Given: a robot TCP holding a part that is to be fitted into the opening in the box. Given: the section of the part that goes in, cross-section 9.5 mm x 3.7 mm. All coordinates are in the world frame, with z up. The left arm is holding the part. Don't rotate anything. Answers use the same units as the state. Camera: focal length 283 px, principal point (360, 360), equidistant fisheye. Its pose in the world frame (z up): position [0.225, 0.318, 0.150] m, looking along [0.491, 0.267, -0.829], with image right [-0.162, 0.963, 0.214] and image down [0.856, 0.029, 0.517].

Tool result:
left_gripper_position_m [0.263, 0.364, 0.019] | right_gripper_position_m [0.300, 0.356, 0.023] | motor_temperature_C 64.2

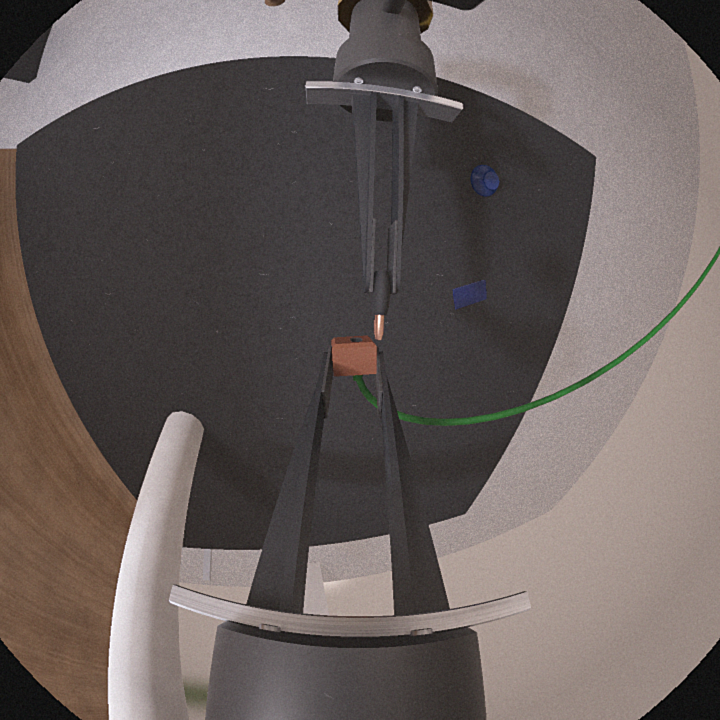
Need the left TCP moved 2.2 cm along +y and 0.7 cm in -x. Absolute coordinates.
[0.256, 0.386, 0.019]
